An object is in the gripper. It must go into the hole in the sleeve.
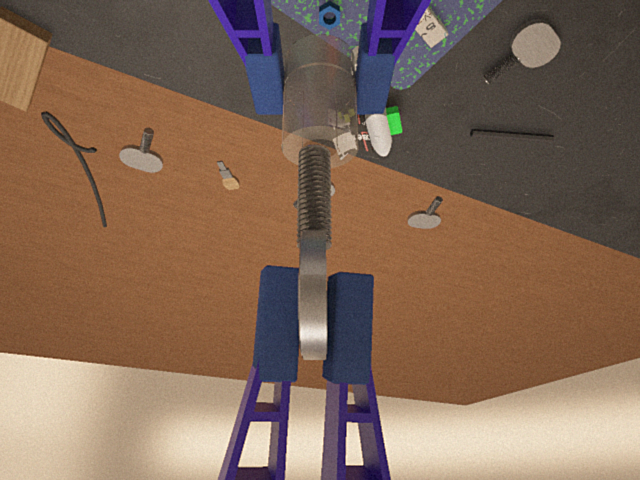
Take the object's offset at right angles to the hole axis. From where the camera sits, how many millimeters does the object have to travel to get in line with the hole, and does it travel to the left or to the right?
2 mm, to the right

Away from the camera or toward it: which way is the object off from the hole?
toward
